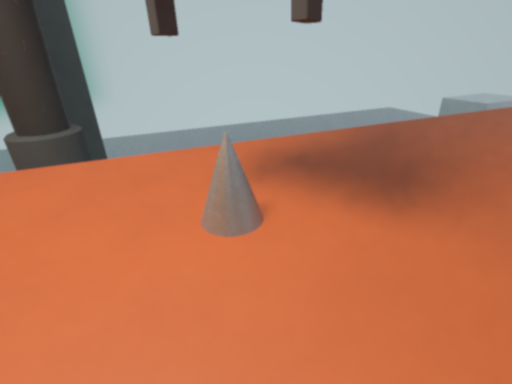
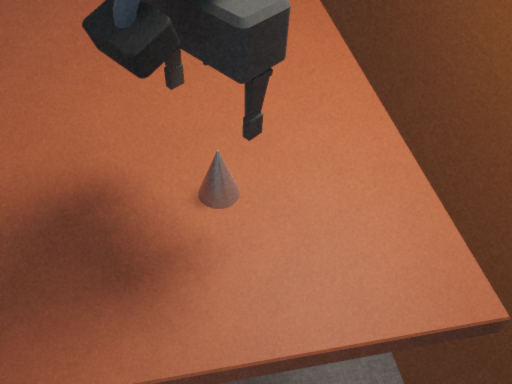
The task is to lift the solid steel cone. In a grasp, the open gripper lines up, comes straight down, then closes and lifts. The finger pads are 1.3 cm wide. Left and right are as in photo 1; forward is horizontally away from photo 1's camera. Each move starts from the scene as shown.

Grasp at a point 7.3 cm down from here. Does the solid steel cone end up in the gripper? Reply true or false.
true

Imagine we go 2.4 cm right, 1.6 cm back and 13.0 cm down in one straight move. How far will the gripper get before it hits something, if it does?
About 11.5 cm

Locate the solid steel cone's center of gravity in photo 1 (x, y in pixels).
(230, 198)

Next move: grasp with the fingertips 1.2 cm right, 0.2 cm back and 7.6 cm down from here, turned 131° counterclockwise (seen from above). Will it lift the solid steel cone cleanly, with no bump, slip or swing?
No.

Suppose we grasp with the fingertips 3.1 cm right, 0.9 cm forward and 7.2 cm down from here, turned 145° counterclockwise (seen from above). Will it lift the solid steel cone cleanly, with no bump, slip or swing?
No

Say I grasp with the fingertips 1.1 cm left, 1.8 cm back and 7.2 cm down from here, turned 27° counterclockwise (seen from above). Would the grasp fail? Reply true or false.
true

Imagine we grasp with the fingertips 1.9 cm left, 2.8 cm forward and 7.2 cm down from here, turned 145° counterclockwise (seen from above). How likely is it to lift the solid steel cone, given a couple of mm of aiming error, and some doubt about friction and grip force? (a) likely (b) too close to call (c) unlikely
b

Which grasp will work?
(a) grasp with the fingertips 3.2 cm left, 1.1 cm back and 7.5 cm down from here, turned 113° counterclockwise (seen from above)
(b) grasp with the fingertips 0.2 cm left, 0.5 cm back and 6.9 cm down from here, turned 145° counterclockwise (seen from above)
(b)
